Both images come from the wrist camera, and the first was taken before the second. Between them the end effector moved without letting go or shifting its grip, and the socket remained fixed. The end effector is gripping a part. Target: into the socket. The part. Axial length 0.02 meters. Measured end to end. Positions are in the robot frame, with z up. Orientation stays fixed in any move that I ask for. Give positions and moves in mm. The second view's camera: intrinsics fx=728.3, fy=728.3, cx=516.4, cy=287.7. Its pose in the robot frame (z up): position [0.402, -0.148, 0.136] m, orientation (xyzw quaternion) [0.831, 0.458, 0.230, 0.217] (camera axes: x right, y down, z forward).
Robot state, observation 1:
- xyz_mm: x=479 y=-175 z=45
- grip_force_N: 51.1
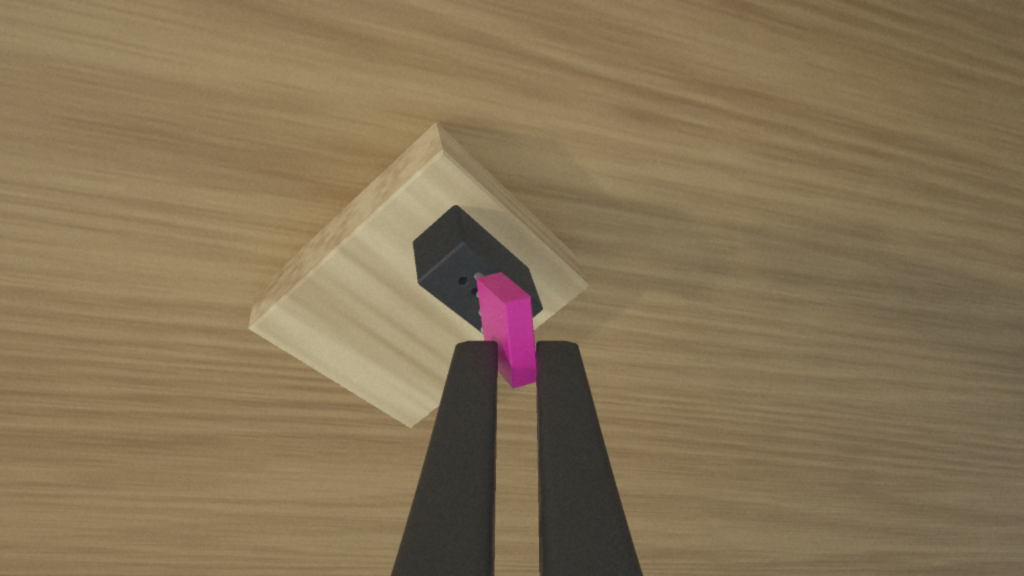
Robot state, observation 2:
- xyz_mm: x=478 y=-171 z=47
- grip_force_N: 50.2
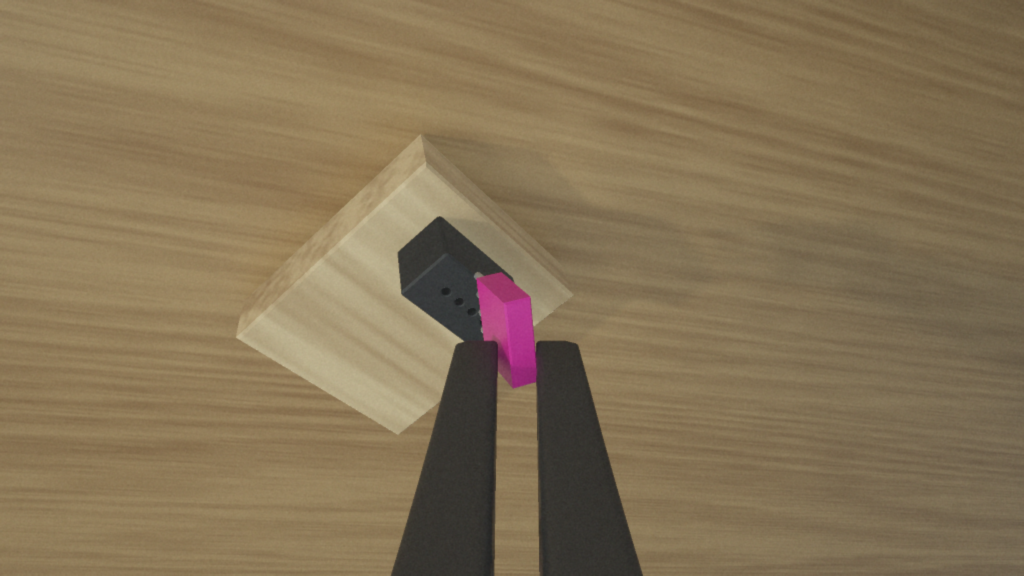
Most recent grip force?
50.2 N

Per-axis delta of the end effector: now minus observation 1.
x=-1 y=4 z=2

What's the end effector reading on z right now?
47 mm
